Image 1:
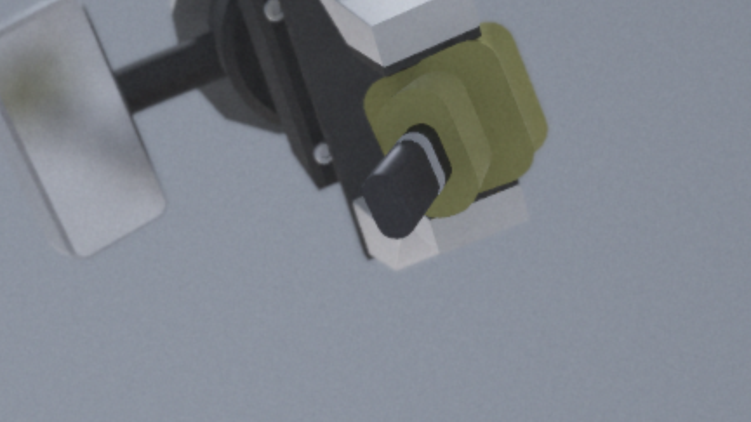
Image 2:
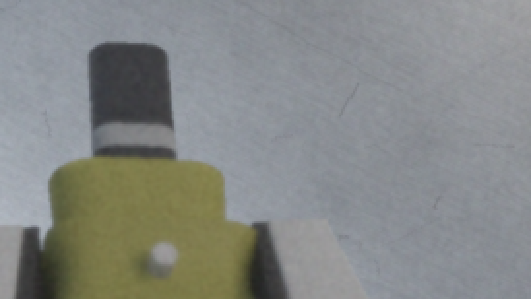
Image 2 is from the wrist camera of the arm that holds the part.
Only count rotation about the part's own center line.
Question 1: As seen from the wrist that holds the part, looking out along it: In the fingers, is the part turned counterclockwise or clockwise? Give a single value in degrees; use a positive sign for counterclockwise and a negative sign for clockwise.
-8

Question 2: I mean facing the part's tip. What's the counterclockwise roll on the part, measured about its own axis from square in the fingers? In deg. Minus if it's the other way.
8
